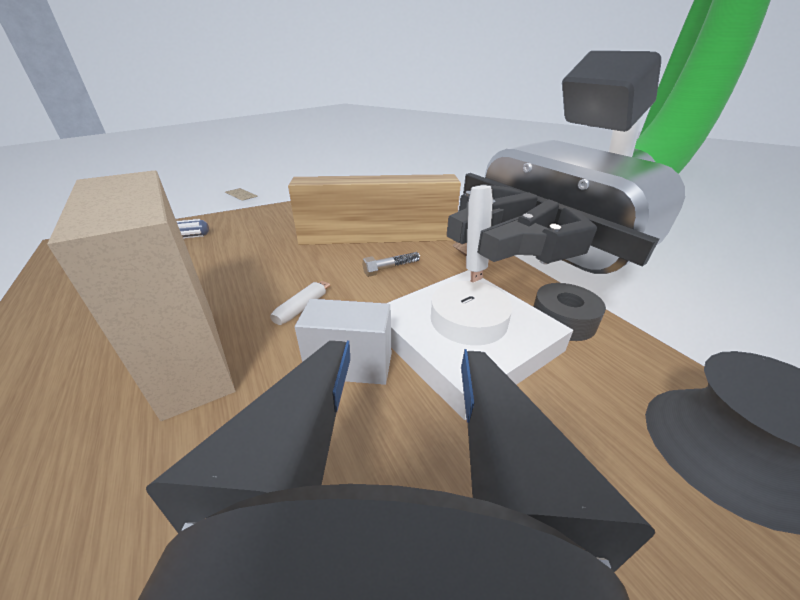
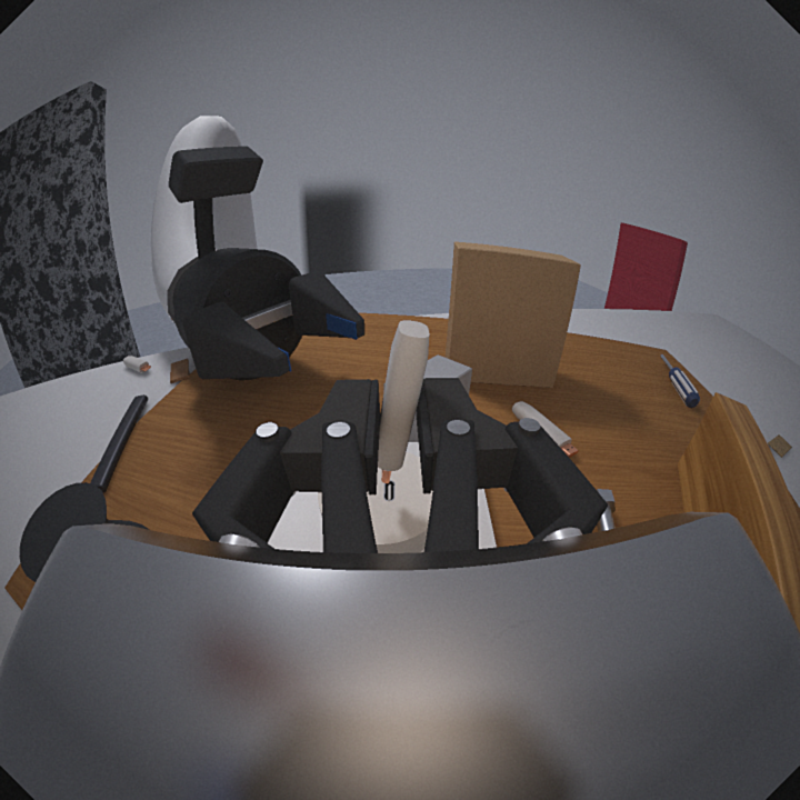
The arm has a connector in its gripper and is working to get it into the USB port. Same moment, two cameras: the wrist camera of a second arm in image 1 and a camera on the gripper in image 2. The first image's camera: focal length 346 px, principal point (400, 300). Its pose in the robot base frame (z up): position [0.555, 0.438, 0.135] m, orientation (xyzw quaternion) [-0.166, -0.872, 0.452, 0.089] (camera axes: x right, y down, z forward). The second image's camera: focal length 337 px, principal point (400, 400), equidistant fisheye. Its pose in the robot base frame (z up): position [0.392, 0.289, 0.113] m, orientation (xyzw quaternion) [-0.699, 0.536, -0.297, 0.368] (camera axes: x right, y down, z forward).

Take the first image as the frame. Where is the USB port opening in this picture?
(467, 299)
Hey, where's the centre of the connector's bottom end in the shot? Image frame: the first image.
(476, 280)
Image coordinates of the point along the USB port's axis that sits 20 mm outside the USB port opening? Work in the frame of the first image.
(472, 267)
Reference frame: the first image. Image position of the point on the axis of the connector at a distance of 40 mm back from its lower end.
(480, 203)
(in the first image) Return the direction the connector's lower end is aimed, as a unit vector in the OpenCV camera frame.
[0.06, 0.88, 0.47]
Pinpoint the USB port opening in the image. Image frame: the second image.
(389, 490)
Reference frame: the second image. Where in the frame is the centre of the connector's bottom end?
(385, 473)
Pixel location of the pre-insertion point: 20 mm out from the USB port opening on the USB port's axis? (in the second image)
(389, 445)
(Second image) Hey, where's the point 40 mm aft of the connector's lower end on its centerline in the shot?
(408, 356)
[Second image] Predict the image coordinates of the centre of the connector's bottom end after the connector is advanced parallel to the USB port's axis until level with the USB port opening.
(385, 498)
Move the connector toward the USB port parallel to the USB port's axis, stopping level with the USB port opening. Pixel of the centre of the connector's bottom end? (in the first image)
(473, 298)
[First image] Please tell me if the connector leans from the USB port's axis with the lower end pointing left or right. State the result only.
right
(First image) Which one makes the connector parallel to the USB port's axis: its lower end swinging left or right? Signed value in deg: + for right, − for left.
-5.2
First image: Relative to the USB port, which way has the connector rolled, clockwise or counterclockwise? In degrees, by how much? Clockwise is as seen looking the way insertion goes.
counterclockwise, 1.4°
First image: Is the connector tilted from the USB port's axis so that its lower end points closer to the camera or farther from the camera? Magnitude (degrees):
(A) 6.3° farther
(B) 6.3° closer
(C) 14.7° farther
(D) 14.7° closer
B
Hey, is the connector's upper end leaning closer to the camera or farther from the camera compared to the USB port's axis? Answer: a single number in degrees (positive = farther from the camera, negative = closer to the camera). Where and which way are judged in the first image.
6.3
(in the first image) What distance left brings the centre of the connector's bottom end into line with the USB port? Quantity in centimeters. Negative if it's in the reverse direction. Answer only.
0.3
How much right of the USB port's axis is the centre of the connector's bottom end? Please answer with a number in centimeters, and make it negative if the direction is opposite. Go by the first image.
0.3
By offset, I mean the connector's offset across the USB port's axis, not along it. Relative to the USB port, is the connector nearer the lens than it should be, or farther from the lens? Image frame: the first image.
Farther
